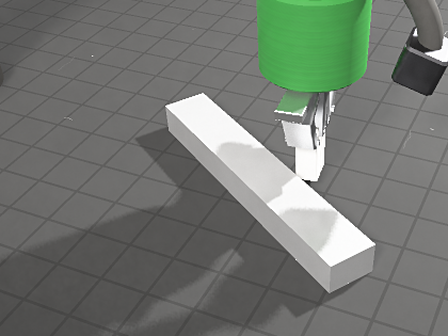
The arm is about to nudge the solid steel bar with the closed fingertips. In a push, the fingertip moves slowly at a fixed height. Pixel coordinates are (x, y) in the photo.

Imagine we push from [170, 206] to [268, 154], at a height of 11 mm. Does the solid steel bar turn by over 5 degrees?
Yes.
